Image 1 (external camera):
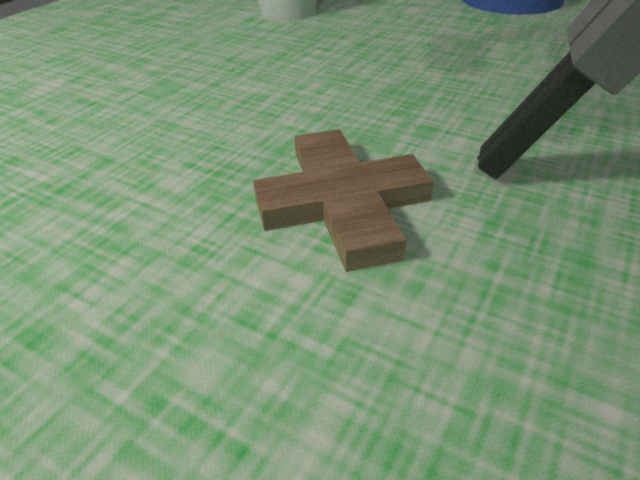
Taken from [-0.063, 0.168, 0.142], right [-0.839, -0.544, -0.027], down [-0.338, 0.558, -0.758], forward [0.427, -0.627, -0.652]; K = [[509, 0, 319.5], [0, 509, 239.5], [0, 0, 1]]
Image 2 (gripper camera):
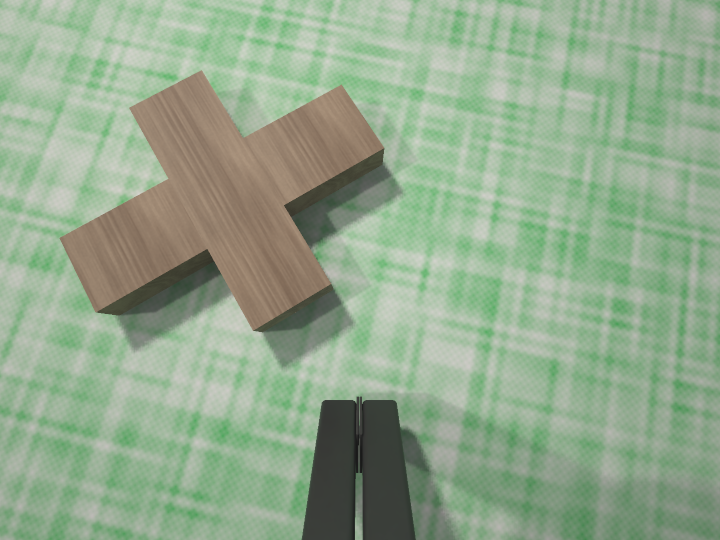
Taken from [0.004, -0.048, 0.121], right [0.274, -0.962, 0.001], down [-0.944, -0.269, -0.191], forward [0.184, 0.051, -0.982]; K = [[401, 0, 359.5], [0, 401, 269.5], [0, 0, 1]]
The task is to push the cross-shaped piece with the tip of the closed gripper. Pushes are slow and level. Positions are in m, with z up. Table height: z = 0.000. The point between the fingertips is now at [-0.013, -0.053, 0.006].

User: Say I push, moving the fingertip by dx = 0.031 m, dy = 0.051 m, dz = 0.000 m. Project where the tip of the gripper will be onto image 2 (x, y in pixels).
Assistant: [219, 259]

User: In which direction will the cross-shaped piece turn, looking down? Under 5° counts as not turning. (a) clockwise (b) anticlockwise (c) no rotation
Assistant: a
